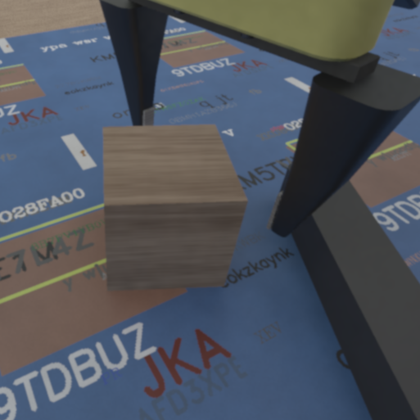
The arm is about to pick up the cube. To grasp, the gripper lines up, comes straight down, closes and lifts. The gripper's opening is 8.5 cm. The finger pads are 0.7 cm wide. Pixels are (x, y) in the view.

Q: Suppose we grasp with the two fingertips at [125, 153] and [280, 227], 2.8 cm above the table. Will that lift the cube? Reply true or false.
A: false
